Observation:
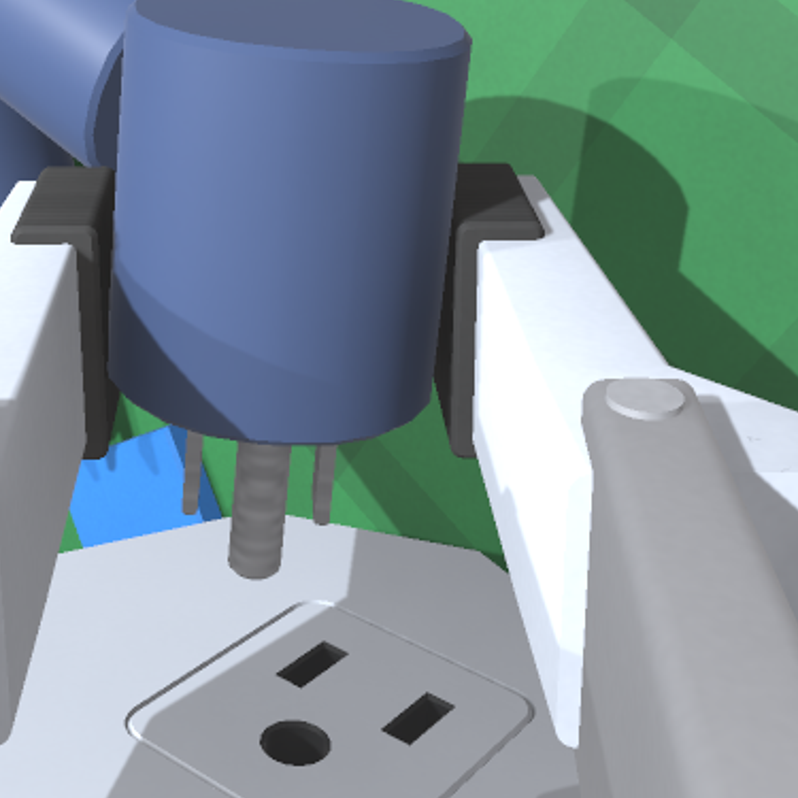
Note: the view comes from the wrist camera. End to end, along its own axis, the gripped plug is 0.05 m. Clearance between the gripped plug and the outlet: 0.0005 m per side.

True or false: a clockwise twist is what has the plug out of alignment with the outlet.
False
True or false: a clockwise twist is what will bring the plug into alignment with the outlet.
True
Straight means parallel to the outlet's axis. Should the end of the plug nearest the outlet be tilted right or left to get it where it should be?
right
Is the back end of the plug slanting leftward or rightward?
It slants rightward.
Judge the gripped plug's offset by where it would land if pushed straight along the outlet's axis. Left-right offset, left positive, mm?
8.3 mm
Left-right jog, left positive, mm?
-8.3 mm
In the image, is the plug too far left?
Yes
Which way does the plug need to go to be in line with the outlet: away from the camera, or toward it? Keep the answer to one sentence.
It needs to go toward the camera.
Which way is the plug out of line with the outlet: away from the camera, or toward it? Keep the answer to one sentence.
It is out of line away from the camera.
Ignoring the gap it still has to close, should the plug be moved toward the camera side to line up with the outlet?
Yes
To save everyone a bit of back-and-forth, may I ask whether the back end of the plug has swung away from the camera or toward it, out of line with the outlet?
Toward
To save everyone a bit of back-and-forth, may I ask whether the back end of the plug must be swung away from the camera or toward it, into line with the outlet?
Away
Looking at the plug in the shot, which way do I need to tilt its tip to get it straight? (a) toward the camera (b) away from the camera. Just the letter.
a
